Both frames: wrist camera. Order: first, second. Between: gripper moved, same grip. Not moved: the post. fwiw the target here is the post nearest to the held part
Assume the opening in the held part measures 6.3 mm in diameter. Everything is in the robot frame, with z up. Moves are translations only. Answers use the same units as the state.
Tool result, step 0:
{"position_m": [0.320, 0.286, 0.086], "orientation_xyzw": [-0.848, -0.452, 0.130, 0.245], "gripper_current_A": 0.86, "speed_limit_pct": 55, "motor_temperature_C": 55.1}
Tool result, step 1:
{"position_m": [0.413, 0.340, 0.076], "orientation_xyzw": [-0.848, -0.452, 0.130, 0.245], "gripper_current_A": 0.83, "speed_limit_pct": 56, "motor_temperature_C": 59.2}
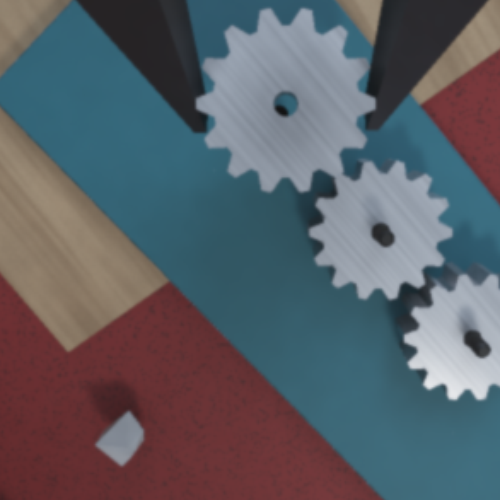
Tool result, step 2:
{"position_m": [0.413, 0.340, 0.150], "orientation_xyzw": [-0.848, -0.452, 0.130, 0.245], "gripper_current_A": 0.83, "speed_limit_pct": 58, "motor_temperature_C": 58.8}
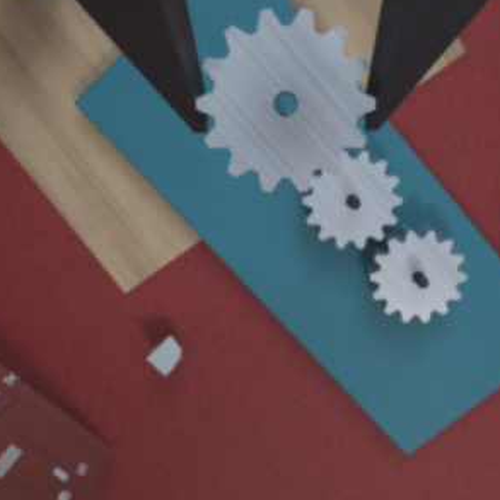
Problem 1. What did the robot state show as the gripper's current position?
[0.413, 0.340, 0.150]
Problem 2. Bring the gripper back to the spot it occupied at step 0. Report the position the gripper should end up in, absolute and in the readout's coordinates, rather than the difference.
[0.320, 0.286, 0.086]
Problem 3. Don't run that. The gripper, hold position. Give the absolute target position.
[0.413, 0.340, 0.150]
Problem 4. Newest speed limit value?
58%
